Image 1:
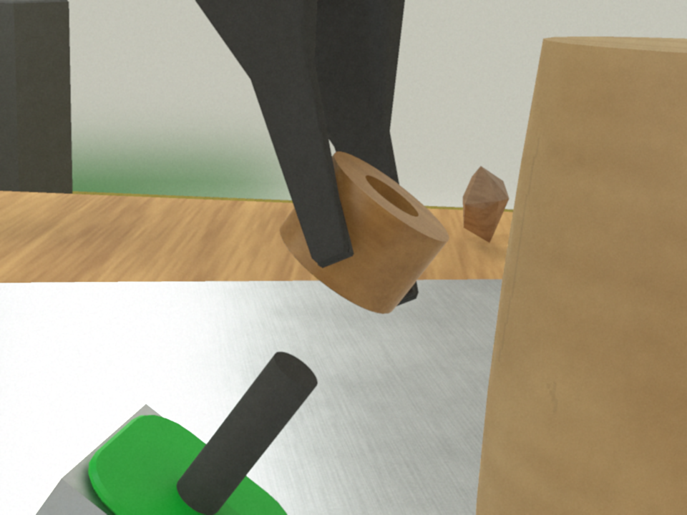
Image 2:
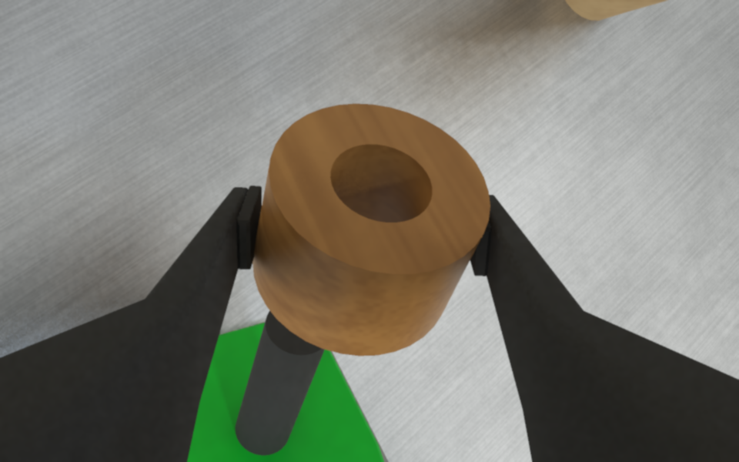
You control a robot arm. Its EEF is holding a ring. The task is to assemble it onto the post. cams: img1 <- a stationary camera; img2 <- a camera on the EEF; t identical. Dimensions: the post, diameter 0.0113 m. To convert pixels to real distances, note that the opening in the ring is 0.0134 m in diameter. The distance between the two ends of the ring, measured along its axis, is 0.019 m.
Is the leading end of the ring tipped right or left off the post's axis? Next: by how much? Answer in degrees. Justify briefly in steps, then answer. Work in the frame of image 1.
Leading end at (336, 268)
10 mm back along its center line: (364, 231)
If it were straight, that would be at (364, 231)
The difference has a component of 0.1 px right
At about 4.88 px/mm, that's 0.1 / 4.88 = 0.0 mm
Its tail end leans asin(0.0 / 10) = 0° that way
=> 0°

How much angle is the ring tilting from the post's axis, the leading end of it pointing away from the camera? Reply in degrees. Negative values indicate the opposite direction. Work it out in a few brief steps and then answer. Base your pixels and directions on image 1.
Leading end at (336, 268)
10 mm back along its center line: (364, 231)
If it were straight, that would be at (364, 231)
The difference has a component of 0.6 px farther from the camera
At about 1.34 px/mm, that's 0.6 / 1.34 = 0.4 mm
Its tail end leans asin(0.4 / 10) = 2° that way, so its leading end points closer to the camera
=> -2
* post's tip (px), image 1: (296, 369)
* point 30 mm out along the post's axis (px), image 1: (378, 263)
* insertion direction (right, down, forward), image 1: [-0.58, 0.76, 0.30]
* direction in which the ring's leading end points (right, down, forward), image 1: [-0.59, 0.77, 0.26]
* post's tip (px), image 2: (298, 326)
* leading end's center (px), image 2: (352, 269)
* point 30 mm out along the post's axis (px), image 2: (337, 213)
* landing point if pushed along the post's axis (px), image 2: (318, 354)
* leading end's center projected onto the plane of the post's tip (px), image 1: (272, 353)

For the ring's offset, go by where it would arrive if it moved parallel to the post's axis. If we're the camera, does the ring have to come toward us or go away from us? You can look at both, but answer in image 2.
away from us

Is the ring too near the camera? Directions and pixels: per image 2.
Yes
